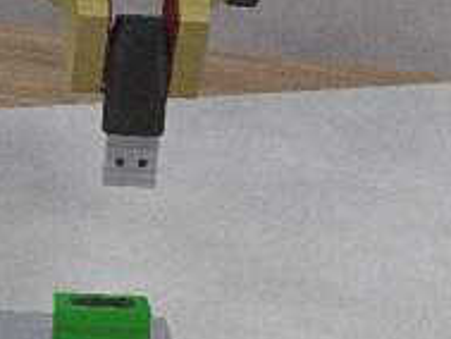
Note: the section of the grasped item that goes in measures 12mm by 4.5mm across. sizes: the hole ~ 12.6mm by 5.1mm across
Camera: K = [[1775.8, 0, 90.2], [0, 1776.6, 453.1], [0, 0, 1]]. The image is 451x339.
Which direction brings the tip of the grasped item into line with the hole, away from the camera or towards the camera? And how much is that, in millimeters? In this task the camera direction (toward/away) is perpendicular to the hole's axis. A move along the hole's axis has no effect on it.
Towards, 7.9 mm
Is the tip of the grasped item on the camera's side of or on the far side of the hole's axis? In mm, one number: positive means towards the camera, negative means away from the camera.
-7.9
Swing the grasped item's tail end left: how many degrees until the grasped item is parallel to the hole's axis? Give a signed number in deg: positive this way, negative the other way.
0
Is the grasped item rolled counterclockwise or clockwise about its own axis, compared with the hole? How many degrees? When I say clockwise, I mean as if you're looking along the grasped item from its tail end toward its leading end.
0°
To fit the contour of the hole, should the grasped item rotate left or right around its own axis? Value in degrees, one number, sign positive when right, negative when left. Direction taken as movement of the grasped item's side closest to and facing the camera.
0
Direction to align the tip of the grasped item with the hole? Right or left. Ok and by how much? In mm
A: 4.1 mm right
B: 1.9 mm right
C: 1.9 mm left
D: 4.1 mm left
D
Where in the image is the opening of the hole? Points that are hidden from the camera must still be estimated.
(102, 302)
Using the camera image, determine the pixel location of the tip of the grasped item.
(128, 185)
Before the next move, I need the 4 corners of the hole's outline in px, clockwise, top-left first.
(74, 298), (128, 300), (130, 306), (75, 304)
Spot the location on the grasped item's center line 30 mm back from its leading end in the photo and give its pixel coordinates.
(138, 52)
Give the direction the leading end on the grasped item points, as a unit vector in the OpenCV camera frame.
[-0.07, 0.93, 0.37]
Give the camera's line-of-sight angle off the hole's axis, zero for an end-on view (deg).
74°
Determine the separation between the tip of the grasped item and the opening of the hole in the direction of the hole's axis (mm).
25.9 mm
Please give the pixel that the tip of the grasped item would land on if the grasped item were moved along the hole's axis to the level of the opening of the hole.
(120, 294)
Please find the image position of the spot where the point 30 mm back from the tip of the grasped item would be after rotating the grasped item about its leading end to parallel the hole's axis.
(138, 52)
